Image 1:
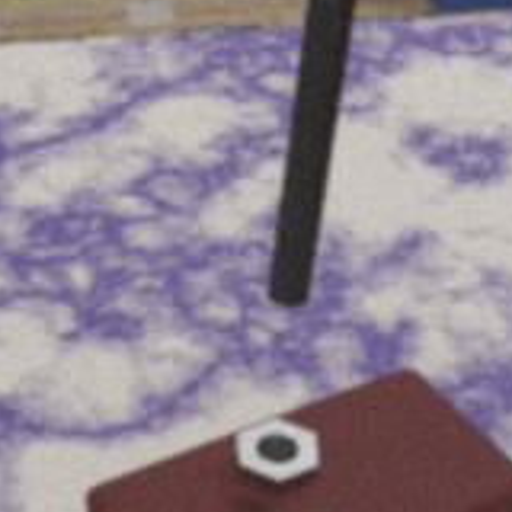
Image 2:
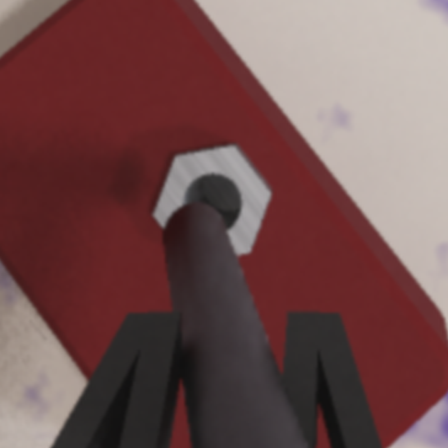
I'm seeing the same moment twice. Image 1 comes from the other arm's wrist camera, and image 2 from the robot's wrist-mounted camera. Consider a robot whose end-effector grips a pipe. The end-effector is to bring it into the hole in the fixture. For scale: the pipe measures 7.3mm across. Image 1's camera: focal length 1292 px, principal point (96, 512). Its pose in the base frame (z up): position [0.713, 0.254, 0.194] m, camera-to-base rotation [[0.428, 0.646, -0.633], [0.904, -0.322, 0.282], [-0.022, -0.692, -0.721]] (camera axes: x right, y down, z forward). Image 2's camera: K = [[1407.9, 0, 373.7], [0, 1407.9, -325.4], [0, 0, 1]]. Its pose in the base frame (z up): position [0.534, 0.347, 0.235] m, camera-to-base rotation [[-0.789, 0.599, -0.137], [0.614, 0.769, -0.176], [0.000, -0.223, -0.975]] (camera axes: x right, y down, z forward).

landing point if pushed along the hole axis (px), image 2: (224, 195)
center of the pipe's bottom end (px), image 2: (194, 235)
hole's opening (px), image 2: (212, 204)
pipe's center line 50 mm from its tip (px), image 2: (224, 355)
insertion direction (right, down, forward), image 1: [0.02, 0.69, 0.72]
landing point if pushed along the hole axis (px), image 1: (272, 441)
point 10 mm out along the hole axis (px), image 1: (281, 407)
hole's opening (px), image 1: (277, 448)
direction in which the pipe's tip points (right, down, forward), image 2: [-0.17, 0.19, 0.97]

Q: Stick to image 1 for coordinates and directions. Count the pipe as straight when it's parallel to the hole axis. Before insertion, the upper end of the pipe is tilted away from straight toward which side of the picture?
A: Right

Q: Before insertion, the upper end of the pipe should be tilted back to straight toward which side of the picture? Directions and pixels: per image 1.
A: Left
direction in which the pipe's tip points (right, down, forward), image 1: [-0.04, 0.80, 0.60]
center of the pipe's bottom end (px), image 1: (287, 296)
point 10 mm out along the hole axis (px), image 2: (203, 215)

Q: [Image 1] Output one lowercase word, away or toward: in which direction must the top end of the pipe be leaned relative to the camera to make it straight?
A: toward

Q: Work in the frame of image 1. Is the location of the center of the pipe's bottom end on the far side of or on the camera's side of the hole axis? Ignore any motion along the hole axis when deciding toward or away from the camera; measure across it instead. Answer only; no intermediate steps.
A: far side

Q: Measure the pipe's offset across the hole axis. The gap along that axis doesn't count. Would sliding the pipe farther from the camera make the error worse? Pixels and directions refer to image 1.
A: Yes
